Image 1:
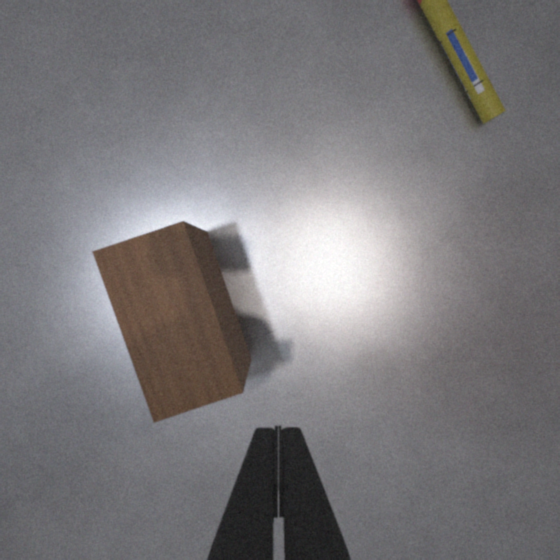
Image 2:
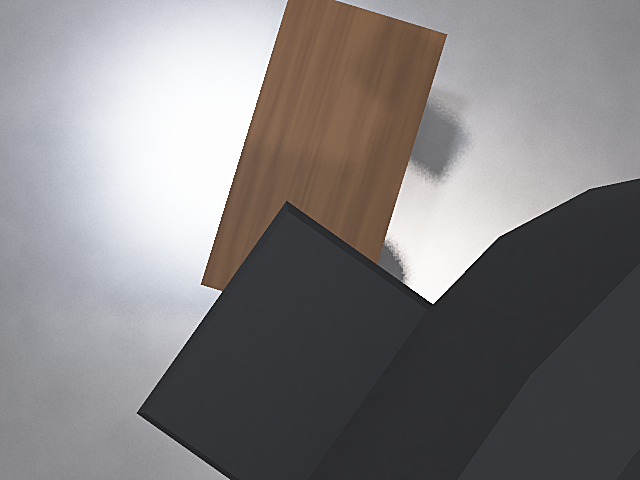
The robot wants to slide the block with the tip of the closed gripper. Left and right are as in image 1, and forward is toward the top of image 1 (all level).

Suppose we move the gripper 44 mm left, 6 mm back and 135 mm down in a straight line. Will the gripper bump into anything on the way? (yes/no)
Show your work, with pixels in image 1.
Path of the gripper's tip: (278, 438) to (217, 360)
Height above the table: 154 mm to 19 mm
After 84 mm, a finger hits the block at (234, 373).
Answer: yes
